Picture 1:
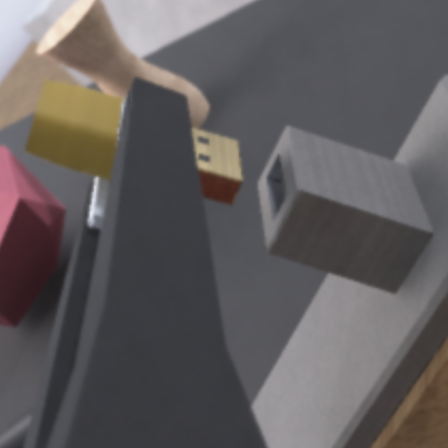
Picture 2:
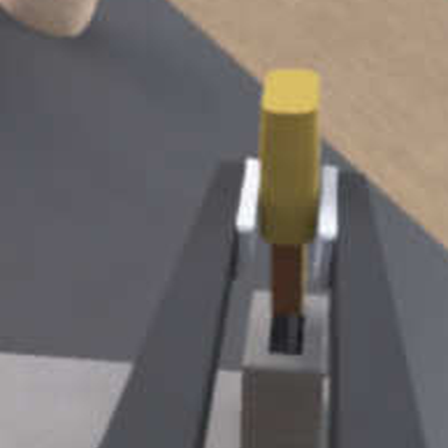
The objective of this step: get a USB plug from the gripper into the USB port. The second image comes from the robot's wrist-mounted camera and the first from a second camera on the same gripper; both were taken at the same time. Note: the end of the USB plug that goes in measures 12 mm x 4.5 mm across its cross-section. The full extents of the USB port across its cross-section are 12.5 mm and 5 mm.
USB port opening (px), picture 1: (276, 186)
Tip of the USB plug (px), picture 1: (235, 172)
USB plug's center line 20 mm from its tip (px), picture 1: (105, 135)
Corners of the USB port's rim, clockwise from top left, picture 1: (279, 151), (287, 195), (272, 222), (266, 178)
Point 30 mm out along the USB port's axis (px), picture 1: (82, 122)
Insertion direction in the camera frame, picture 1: [0.95, 0.31, 0.08]
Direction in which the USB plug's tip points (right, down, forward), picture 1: [0.96, 0.27, 0.06]
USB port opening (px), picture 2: (287, 328)
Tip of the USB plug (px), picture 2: (289, 291)
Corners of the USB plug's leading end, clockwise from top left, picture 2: (275, 267), (306, 268), (303, 316), (270, 315)
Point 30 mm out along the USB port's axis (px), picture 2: (298, 140)
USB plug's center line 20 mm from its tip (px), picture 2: (290, 164)
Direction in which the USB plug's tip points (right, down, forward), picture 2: [0.02, 0.87, 0.49]
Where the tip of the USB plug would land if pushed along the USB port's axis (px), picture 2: (287, 327)
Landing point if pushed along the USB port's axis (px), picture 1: (276, 185)
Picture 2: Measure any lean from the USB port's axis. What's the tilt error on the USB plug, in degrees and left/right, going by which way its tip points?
2° right
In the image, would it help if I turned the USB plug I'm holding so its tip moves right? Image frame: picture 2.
No
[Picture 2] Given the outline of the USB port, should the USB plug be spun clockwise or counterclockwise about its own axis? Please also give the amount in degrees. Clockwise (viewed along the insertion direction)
0°
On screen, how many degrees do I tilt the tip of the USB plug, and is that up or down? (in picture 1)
2°, down
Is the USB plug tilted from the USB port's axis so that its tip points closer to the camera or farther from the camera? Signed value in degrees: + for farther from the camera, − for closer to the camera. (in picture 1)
-1
